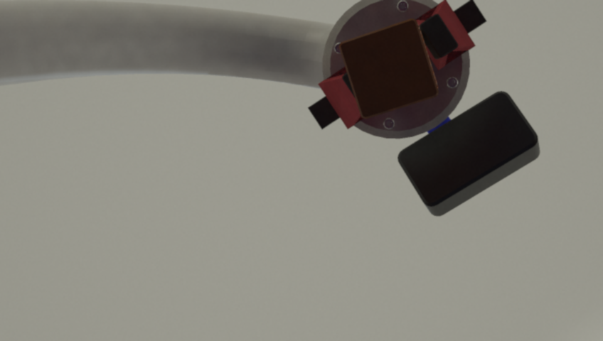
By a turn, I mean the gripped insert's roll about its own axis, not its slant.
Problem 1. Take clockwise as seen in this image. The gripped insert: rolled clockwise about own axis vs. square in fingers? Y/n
Yes
